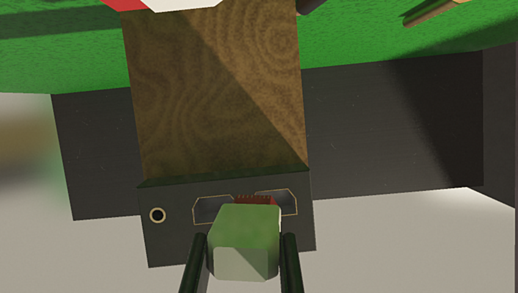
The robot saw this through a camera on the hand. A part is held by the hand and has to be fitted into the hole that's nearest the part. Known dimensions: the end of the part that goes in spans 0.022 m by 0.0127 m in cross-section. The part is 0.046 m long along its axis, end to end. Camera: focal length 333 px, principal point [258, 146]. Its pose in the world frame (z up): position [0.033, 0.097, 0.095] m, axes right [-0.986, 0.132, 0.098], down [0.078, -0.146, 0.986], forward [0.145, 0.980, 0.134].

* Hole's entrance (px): [273, 203]
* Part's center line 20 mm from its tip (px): [249, 228]
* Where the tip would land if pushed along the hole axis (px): [254, 199]
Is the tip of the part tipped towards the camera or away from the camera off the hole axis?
Towards
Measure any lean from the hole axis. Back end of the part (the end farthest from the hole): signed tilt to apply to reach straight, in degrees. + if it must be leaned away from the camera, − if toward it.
-5°
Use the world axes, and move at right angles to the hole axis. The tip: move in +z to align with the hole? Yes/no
Yes
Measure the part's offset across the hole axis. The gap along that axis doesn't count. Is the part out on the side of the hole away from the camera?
No
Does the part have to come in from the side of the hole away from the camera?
No
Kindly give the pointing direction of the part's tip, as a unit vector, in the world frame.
[0.04, 1.00, -0.09]
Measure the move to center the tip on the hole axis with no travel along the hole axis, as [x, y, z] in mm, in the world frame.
[-9.2, 1.4, 3.0]
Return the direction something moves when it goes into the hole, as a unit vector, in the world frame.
[0.16, 0.99, 0.00]
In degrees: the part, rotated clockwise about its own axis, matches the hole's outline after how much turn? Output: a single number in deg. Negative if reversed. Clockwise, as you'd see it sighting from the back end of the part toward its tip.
-6
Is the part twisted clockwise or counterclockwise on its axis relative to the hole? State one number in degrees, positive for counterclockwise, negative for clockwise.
-6
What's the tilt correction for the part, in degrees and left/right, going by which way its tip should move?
7° left
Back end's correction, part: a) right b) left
a
